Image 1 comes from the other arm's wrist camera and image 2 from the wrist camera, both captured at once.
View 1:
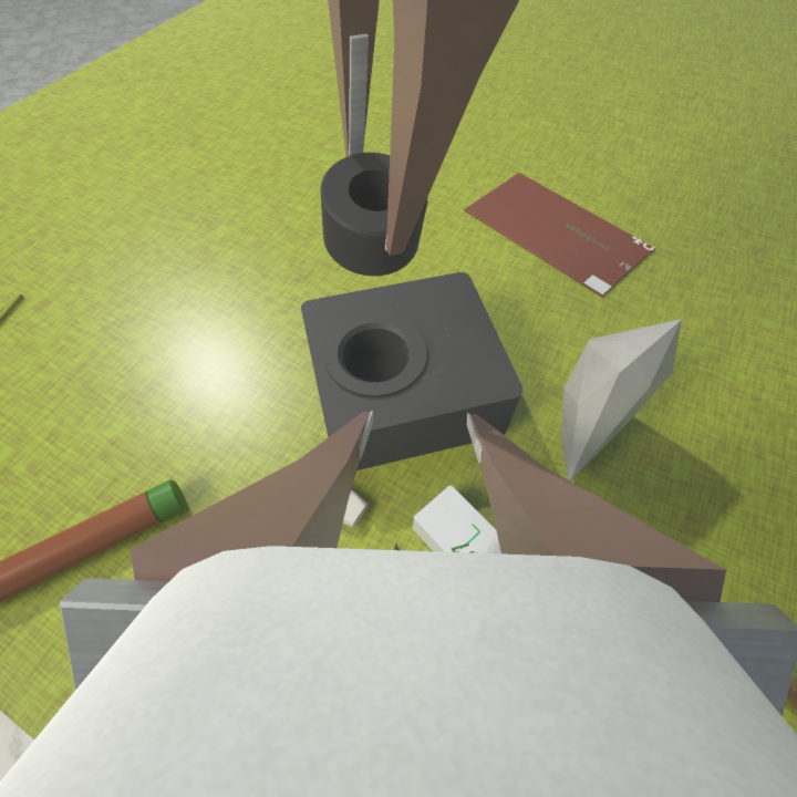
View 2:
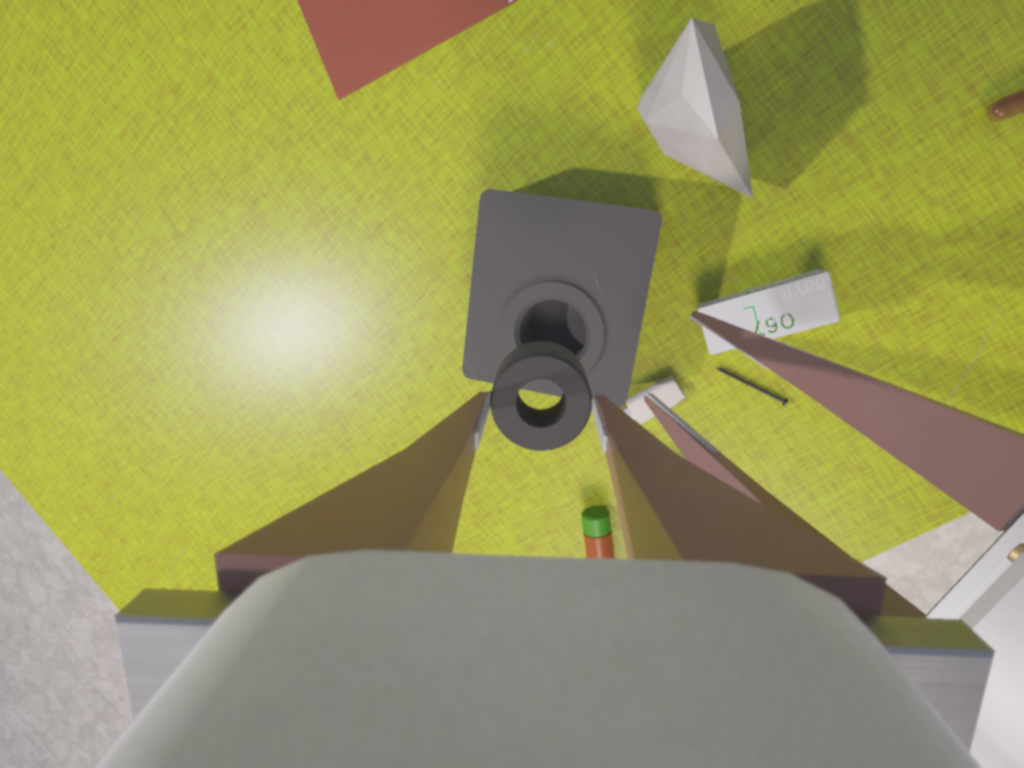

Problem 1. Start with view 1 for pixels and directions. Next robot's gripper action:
Swing the grasped item's rear end 5° left and 11° away from the camera, pivoting on its leading end. Move the grasped item 0.7 mm left and 10.6 mm away from the camera. Then push it straight in.
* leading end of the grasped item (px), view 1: [371, 236]
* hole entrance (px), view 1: [375, 351]
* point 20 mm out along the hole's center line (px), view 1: [374, 323]
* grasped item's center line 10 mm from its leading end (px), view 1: [373, 213]
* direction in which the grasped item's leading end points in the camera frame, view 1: [-0.10, 0.37, 0.92]
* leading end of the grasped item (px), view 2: [540, 386]
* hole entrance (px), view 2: [551, 334]
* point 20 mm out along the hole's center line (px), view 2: [542, 343]
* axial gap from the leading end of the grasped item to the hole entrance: 74.4 mm
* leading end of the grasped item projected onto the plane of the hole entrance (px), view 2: [574, 341]
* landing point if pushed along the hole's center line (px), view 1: [378, 370]
